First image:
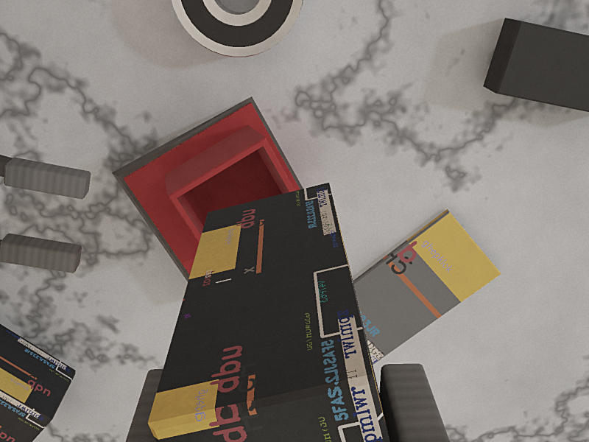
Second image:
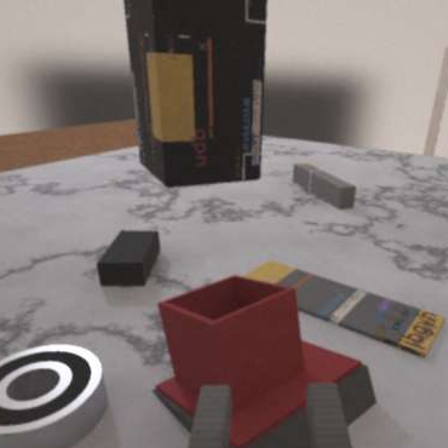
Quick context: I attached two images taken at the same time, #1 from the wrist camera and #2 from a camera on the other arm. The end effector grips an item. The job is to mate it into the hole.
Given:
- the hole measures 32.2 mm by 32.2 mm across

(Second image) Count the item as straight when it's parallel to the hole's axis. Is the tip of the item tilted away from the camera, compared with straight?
Yes
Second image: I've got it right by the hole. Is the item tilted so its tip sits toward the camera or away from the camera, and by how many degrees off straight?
Tip away from the camera, 12°
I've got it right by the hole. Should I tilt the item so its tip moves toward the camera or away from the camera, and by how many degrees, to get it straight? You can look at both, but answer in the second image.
Tip toward the camera, 12°
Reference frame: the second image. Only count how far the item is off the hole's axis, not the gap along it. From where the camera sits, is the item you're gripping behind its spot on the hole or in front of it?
Behind
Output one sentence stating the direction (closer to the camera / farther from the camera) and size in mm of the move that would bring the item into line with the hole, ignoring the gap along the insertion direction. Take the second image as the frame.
Move it 2.9 mm closer to the camera.
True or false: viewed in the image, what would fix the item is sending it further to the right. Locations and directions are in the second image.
True
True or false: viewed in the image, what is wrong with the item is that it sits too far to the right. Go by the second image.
False
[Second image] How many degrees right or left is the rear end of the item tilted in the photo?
8° right.
